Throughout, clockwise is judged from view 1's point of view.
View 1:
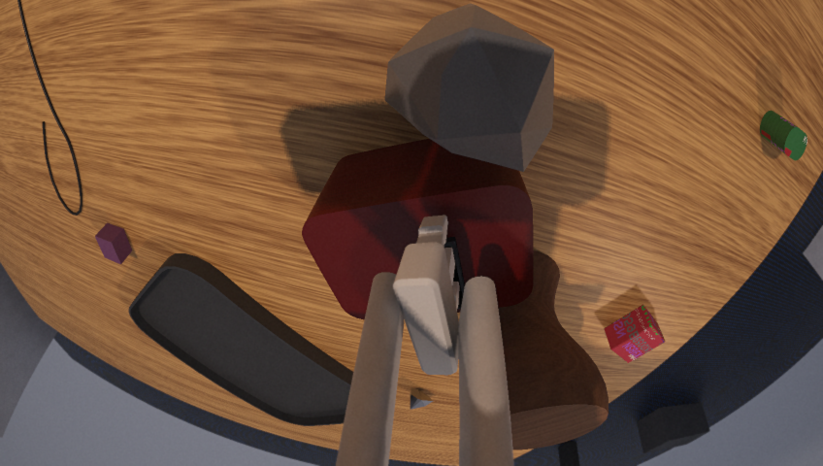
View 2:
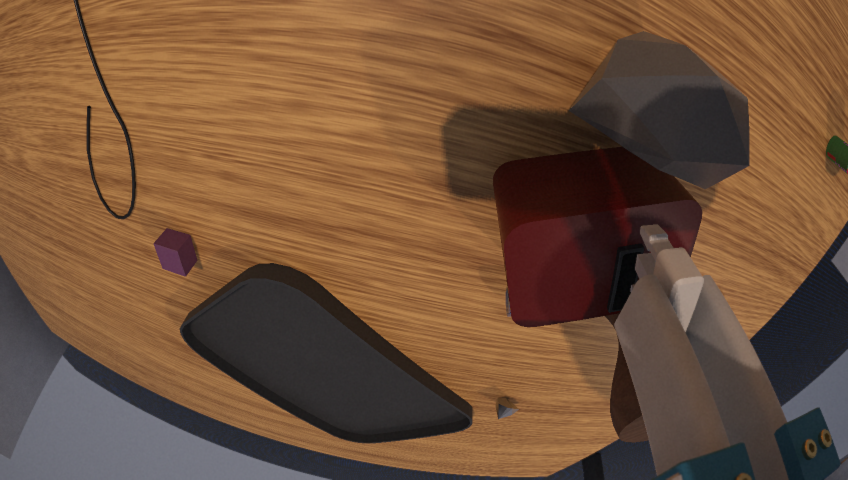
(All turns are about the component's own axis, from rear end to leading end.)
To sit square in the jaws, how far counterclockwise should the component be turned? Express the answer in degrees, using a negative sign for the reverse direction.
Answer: -12.9

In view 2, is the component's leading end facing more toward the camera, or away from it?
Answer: Away

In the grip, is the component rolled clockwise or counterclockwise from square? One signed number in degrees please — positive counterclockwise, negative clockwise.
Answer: 12.9
